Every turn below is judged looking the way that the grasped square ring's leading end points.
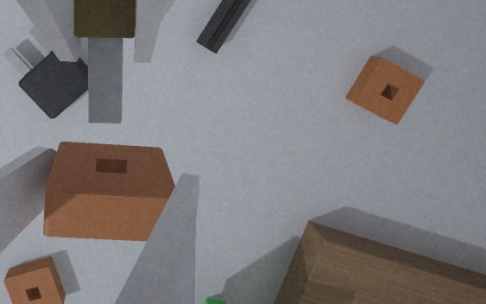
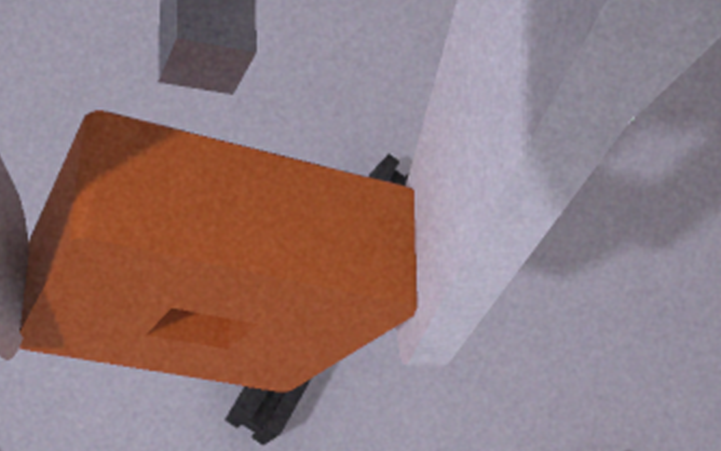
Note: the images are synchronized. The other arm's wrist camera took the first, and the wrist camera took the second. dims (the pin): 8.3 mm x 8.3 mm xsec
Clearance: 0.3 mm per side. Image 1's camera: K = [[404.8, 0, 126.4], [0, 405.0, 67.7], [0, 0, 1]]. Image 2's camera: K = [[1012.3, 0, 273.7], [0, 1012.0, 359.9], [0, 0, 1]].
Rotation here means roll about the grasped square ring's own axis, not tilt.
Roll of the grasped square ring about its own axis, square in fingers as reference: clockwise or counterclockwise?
clockwise
